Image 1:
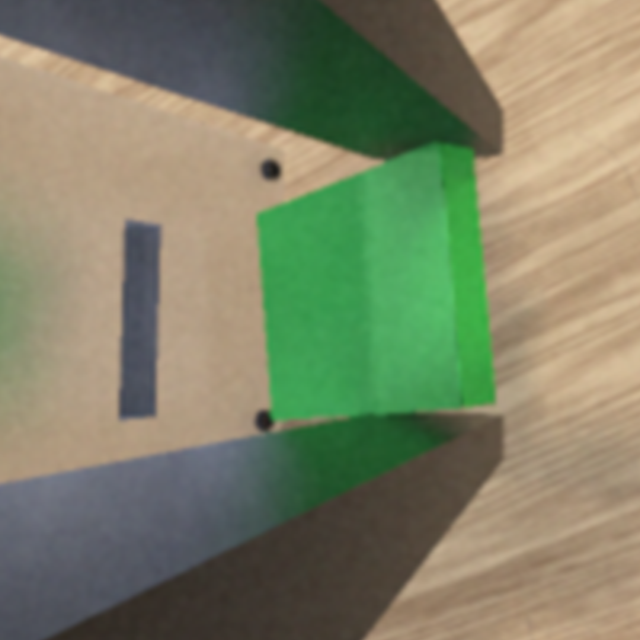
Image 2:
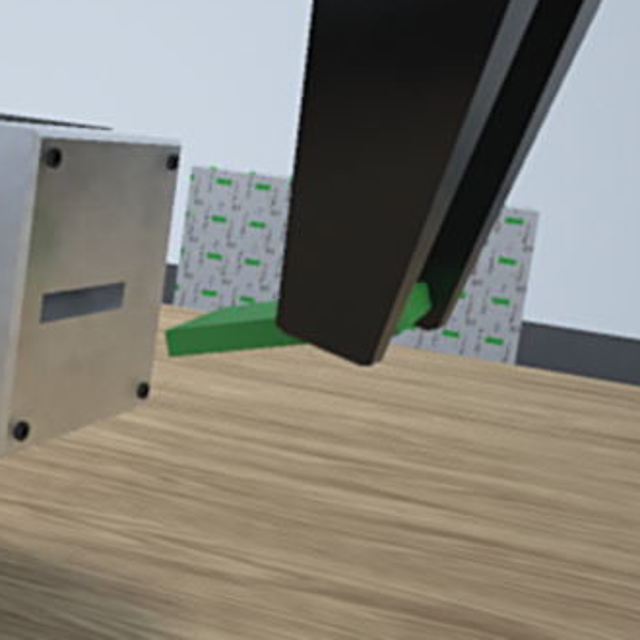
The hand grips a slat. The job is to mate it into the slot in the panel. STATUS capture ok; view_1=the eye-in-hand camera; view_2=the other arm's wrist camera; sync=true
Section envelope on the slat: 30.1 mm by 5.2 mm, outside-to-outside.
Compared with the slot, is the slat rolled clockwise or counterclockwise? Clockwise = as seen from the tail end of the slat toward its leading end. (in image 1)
Counterclockwise

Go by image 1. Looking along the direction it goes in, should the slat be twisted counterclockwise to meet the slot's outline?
No.

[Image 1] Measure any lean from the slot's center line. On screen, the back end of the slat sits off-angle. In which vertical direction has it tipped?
Up

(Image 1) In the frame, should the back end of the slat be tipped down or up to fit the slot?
down

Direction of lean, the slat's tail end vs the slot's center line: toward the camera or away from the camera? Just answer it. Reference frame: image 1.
Toward

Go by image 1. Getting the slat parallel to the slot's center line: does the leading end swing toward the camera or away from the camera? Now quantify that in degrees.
19 degrees toward

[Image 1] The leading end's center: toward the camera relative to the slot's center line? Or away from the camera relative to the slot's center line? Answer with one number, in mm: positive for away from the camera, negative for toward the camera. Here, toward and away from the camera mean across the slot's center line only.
-0.4
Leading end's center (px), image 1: (280, 316)
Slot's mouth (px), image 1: (140, 319)
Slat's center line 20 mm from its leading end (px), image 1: (358, 298)
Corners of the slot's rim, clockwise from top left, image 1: (124, 218), (161, 224), (155, 417), (118, 420)
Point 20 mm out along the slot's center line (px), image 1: (239, 319)
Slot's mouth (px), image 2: (85, 301)
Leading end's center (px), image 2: (197, 330)
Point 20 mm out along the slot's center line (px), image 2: (162, 323)
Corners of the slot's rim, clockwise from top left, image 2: (42, 294), (125, 281), (122, 308), (39, 324)
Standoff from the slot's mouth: 28.0 mm
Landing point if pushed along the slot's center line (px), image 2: (86, 299)
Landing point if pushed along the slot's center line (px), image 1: (138, 317)

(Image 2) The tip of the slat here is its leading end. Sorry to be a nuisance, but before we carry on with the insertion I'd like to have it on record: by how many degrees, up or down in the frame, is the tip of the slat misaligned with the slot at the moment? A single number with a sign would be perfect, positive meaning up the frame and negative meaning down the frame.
-20°

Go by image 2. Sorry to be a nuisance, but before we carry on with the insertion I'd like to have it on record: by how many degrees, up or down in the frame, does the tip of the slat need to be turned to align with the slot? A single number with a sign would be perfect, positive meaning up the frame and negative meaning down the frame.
+20°

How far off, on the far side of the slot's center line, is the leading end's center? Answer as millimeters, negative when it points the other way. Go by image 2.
0.2
